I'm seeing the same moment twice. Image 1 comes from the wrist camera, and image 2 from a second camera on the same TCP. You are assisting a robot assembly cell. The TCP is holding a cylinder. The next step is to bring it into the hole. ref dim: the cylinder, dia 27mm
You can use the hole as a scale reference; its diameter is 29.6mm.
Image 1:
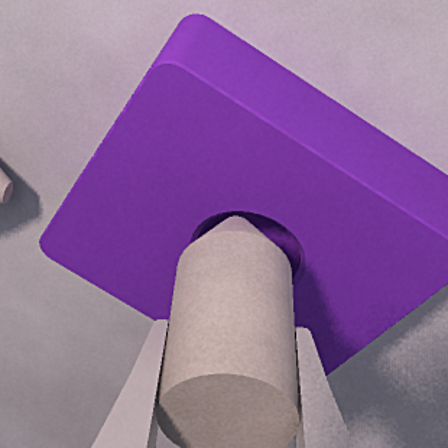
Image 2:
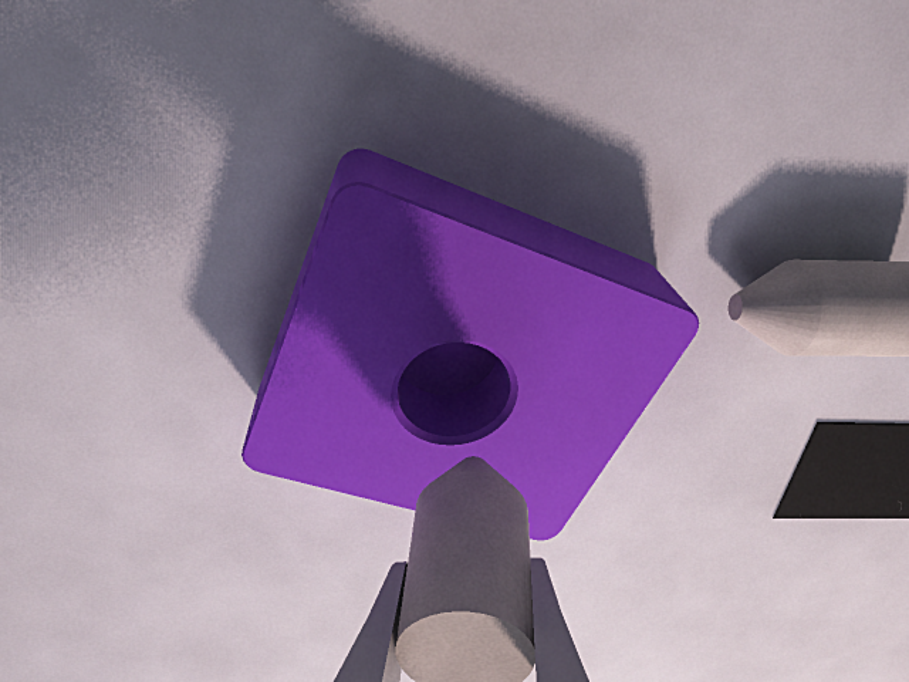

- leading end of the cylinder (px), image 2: [473, 467]
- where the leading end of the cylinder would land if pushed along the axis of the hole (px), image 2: [469, 447]
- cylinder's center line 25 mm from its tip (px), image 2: [470, 541]
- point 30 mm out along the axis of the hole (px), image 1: [225, 344]
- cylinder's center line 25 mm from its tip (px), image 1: [232, 303]
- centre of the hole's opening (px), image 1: [246, 257]
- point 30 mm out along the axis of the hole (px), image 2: [469, 474]
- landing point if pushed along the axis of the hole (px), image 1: [241, 206]

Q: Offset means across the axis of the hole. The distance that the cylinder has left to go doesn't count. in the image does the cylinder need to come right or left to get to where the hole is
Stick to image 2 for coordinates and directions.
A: left

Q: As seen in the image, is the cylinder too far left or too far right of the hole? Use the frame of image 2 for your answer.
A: Too far right
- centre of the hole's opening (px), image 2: [455, 395]

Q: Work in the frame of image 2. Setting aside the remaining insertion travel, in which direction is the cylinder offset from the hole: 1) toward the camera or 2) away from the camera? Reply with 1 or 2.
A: 2
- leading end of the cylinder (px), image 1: [236, 227]

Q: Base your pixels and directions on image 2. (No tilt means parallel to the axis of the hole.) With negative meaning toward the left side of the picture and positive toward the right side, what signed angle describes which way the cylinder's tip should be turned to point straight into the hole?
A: -9°

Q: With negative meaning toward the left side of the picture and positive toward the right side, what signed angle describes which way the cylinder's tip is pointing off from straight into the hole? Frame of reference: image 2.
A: +9°
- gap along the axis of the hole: 8.1 mm

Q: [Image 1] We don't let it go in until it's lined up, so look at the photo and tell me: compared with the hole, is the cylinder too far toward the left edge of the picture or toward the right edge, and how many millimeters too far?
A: Toward the left edge, 4.8 mm
